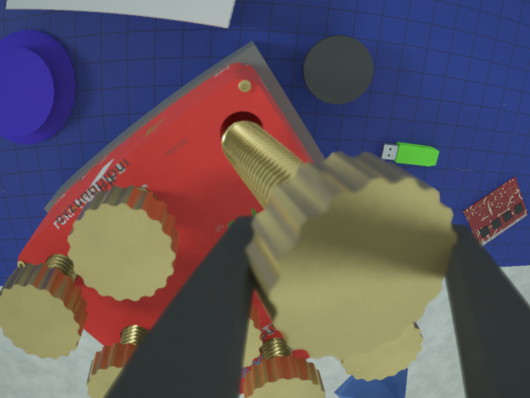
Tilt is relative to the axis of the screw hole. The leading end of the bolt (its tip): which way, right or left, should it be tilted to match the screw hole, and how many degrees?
Right, 13°
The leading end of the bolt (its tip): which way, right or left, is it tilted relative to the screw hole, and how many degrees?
Left, 13°
